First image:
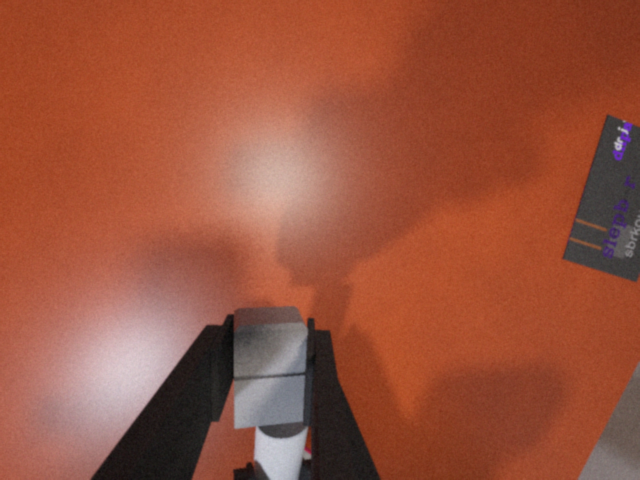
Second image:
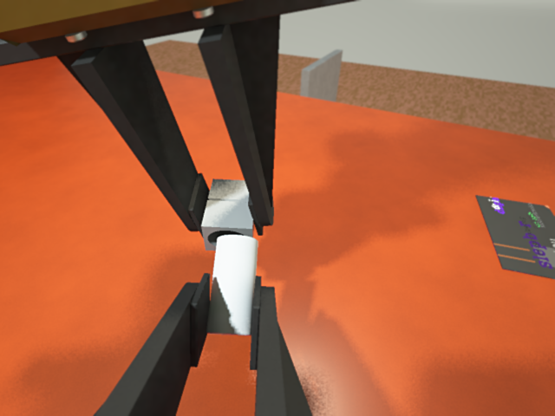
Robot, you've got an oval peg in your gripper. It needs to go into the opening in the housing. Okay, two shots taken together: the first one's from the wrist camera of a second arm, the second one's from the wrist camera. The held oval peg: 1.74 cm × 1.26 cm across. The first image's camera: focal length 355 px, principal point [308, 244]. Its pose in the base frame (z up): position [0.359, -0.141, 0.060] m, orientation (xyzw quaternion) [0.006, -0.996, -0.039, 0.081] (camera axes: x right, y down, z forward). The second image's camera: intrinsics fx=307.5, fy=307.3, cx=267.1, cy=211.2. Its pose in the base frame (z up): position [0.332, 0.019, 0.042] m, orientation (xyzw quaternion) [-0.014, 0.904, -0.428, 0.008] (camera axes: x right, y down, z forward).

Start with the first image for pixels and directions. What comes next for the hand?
Swing the oval peg's back end 3° right and 20° closer to the camera, pivoting on its tip. Shift the oval peg 5.3 mm left and 3.2 mm farther from the camera. Then push it straight in.
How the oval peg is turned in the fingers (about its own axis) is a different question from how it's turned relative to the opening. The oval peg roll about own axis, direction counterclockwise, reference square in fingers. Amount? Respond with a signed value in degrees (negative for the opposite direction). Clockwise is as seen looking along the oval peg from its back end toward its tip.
0
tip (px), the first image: [283, 420]
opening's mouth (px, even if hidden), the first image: [267, 407]
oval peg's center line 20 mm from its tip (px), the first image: [278, 454]
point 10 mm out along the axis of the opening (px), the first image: [266, 434]
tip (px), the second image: [237, 239]
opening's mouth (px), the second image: [227, 240]
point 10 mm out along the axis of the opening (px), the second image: [224, 258]
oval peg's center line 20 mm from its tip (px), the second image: [233, 287]
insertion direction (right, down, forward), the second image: [0.03, -0.72, 0.69]
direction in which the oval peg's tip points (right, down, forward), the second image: [0.05, -0.91, 0.40]
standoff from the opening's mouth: 2.6 mm
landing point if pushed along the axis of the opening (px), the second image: [238, 235]
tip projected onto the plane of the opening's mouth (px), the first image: [283, 413]
